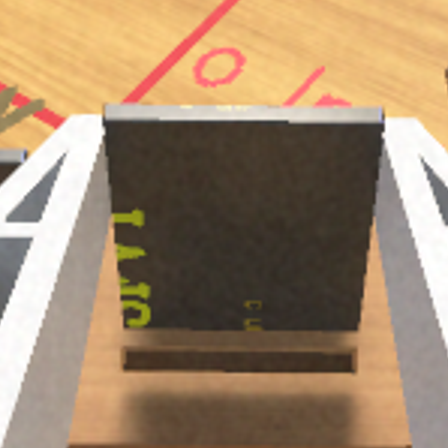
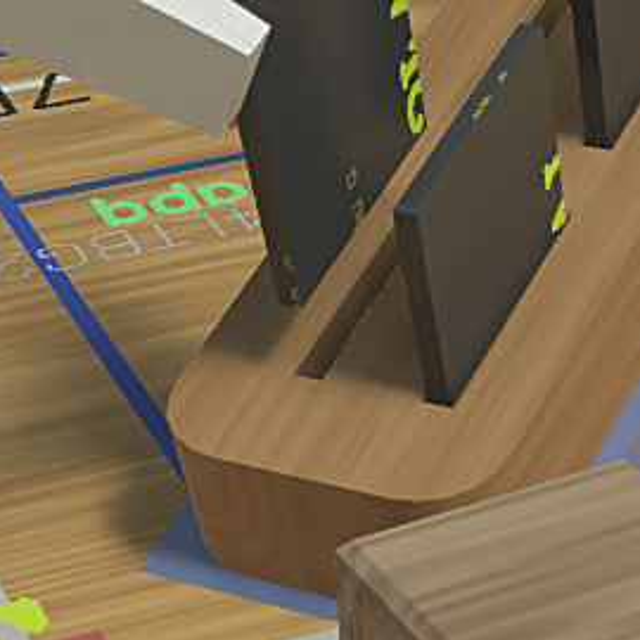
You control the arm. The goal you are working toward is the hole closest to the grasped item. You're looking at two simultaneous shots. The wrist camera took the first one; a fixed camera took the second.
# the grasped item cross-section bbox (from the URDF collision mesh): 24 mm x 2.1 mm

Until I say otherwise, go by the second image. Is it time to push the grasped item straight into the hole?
Yes. It's lined up and straight, so slide it straight in.
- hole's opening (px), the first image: (239, 359)
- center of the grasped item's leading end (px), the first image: (241, 323)
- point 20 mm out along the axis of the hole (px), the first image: (240, 247)
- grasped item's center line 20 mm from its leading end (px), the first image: (242, 201)
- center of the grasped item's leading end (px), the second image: (355, 214)
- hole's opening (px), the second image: (370, 278)
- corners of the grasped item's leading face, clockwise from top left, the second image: (405, 125), (427, 128), (303, 310), (279, 306)
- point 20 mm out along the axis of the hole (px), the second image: (331, 83)
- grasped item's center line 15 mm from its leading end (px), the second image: (325, 63)
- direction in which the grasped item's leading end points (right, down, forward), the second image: [0.16, 0.65, 0.75]
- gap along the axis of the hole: 7 mm
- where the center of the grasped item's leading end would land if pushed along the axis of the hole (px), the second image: (368, 280)
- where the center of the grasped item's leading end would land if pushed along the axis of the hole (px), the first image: (241, 360)
